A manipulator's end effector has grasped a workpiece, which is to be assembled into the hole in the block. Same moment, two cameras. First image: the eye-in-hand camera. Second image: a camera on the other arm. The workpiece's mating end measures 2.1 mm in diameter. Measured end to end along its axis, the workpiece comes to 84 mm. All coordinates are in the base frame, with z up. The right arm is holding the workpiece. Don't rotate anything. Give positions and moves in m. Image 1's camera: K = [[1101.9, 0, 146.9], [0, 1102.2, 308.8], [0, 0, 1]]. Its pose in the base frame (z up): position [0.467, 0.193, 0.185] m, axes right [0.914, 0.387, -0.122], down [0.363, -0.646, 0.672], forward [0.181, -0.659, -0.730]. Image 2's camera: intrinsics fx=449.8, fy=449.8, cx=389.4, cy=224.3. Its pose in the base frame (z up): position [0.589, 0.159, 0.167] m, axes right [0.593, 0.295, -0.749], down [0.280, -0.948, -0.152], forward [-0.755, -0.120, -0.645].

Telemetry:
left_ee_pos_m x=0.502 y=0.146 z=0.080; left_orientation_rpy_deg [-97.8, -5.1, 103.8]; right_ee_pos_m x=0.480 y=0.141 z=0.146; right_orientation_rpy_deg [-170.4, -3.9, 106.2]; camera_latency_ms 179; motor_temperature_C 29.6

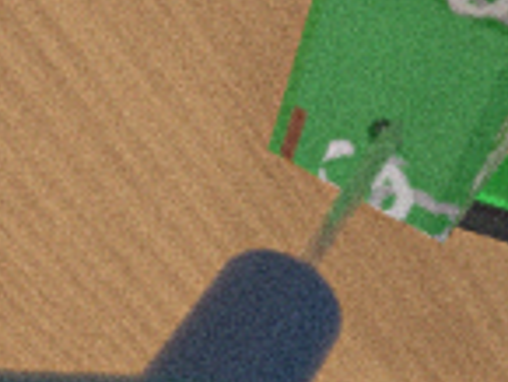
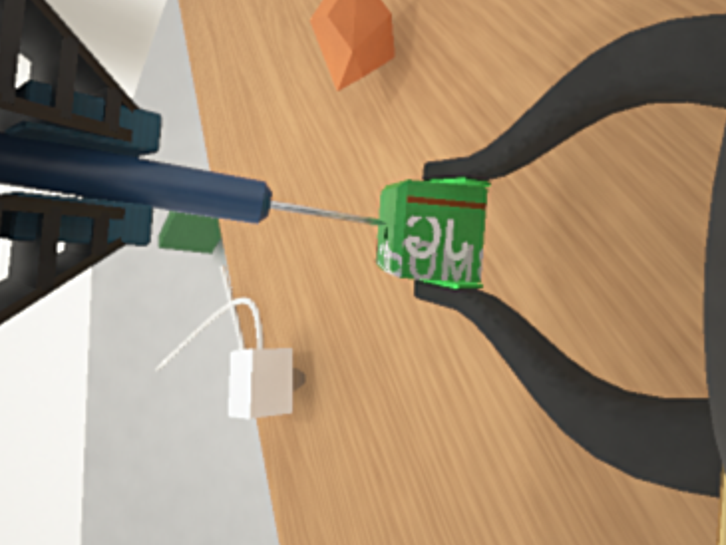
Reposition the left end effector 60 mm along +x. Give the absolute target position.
x=0.562 y=0.146 z=0.080
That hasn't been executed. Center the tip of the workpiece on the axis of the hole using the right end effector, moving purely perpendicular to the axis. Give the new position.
x=0.480 y=0.138 z=0.145
